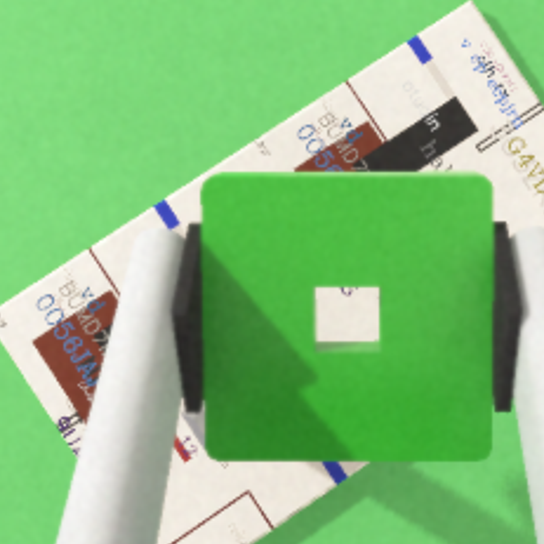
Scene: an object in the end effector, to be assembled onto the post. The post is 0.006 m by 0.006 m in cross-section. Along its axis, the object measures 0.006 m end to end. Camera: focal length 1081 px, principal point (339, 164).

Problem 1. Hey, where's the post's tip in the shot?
(211, 421)

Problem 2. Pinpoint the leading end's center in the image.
(347, 309)

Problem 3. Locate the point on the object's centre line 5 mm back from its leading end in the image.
(347, 318)

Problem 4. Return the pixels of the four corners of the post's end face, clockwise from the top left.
(193, 417), (214, 403), (229, 424), (207, 439)

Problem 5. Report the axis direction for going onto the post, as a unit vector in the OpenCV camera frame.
[-0.08, 0.09, 0.99]

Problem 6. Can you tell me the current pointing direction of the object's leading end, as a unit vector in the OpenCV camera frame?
[0.02, -0.08, 1.00]

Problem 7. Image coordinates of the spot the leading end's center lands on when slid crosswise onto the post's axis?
(209, 429)

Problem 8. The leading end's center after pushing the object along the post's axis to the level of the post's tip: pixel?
(343, 307)

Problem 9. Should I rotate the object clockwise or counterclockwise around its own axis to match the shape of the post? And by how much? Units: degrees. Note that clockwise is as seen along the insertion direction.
Counterclockwise, 33.0°

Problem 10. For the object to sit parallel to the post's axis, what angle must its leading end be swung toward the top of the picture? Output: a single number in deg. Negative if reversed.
-9.7

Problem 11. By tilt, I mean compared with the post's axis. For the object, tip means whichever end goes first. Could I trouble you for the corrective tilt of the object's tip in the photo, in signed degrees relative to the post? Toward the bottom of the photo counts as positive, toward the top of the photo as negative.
+9.7°

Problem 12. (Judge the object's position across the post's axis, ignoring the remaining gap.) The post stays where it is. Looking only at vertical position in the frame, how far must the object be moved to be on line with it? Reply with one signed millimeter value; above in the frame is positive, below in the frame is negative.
-15 mm

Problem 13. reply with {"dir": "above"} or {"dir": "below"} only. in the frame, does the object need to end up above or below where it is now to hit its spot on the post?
{"dir": "below"}

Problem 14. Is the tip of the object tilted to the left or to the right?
The tip is tilted to the right.

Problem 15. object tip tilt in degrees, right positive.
5.3
